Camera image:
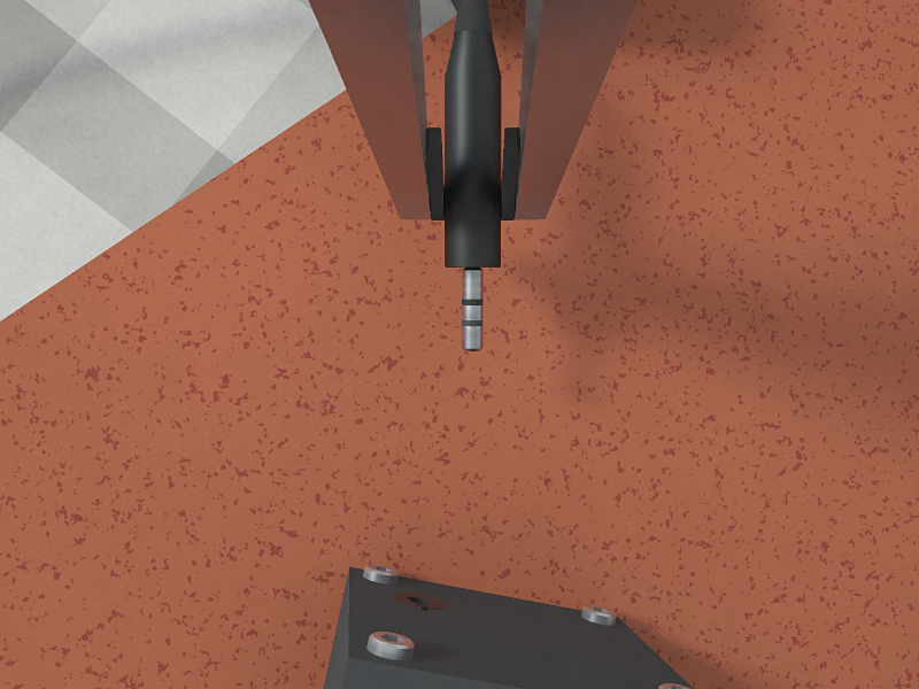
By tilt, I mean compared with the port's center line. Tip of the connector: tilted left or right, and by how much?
Right by 12°
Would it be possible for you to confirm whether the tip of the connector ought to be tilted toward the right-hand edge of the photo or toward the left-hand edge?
It ought to be tilted toward the left-hand edge.
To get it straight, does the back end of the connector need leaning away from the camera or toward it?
Away from the camera
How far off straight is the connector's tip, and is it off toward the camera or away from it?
7°, away from the camera
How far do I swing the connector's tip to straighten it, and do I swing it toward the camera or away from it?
7°, toward the camera
